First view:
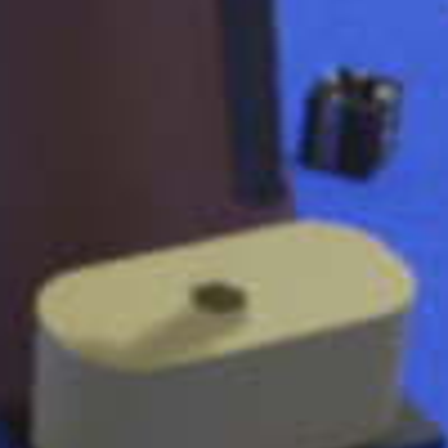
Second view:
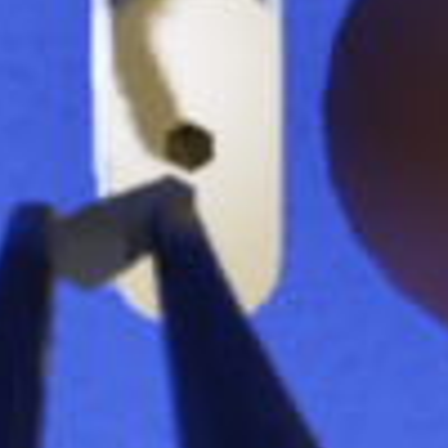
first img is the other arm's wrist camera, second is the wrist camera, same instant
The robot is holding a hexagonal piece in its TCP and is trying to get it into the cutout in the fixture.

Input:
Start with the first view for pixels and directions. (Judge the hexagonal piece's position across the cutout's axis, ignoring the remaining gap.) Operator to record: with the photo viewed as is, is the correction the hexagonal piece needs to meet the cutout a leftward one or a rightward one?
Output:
Leftward
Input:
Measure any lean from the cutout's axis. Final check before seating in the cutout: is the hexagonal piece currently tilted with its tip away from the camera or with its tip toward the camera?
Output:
It is tilted with its tip 15° away from the camera.
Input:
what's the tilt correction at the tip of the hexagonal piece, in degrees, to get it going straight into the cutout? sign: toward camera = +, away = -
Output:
+15°
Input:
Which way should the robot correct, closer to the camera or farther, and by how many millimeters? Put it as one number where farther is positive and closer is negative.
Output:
+2 mm
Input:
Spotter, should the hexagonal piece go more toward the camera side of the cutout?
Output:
No
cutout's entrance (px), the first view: [218, 297]
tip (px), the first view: [259, 188]
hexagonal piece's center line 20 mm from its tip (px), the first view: [251, 76]
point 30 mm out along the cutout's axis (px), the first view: [236, 105]
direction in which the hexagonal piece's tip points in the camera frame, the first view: [0.18, 0.68, 0.71]
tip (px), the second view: [171, 202]
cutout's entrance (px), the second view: [190, 147]
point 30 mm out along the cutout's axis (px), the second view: [203, 210]
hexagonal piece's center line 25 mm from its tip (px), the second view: [146, 215]
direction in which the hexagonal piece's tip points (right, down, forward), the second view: [0.22, 0.02, 0.98]
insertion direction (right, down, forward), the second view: [0.05, -0.23, 0.97]
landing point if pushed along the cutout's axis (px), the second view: [166, 163]
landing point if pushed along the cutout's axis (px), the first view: [246, 307]
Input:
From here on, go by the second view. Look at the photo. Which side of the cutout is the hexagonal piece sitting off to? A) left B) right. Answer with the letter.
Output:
A
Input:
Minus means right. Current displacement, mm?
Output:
4 mm
